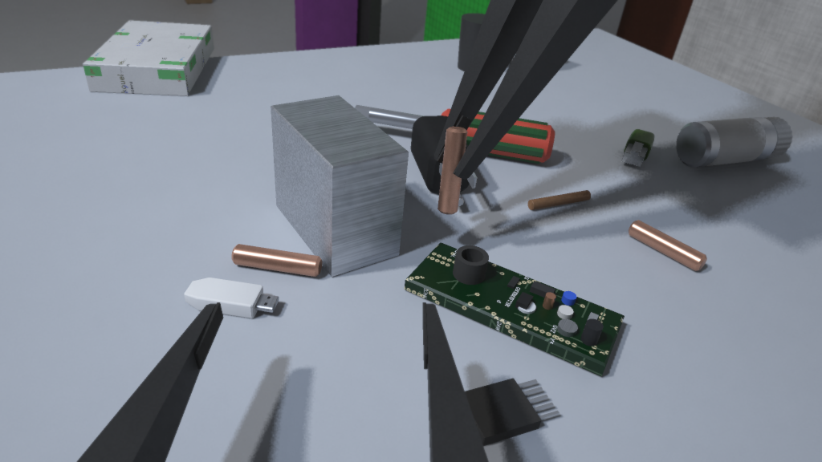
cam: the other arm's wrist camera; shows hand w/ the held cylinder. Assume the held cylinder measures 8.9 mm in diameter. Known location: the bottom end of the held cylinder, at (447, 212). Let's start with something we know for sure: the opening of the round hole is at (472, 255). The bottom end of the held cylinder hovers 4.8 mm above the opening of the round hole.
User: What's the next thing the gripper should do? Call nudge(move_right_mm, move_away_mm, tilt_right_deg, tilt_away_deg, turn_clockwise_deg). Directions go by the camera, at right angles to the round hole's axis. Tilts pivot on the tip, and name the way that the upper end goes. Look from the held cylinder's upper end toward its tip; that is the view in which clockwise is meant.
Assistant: nudge(13.5, -21.8, 2, -15, 0)
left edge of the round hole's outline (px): (461, 253)
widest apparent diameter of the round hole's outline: 22 px
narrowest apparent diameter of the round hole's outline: 13 px
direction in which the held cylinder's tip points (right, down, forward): [-0.09, 0.93, 0.35]
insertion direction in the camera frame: [-0.09, 0.81, 0.58]
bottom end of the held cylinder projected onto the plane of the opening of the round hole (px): (446, 221)
